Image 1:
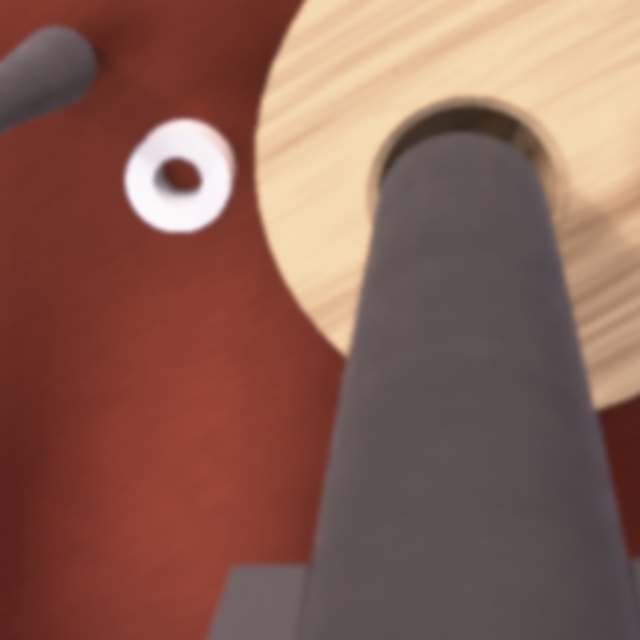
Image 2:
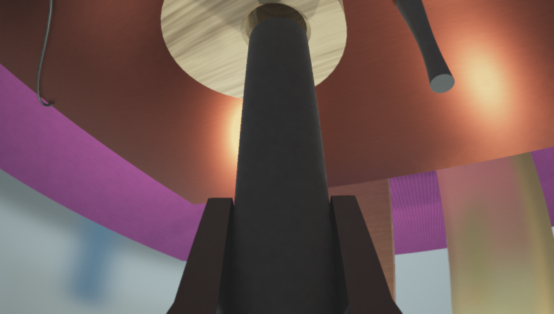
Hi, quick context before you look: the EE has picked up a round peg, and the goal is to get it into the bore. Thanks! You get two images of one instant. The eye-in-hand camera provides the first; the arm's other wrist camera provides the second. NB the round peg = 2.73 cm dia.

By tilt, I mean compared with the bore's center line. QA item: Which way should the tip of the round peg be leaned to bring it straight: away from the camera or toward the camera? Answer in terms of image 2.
The tip should be leaned 5° toward the camera.
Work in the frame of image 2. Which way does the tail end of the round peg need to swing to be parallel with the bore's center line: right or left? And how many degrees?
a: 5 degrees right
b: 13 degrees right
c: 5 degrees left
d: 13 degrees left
c
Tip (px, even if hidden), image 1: (462, 210)
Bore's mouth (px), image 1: (469, 196)
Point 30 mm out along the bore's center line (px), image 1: (492, 257)
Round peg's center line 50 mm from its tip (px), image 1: (465, 371)
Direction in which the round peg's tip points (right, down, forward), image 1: [0.01, -0.56, 0.83]
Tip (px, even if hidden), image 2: (278, 40)
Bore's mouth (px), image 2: (275, 31)
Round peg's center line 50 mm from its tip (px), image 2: (280, 117)
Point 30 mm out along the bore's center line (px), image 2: (269, 72)
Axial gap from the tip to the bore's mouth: 7.5 mm
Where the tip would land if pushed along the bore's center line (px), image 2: (279, 31)
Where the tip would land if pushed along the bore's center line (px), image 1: (457, 197)
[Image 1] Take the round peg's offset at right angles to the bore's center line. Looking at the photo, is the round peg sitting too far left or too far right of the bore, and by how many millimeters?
Too far left, 1.9 mm
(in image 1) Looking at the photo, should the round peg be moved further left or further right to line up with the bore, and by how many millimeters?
Further right, 1.9 mm
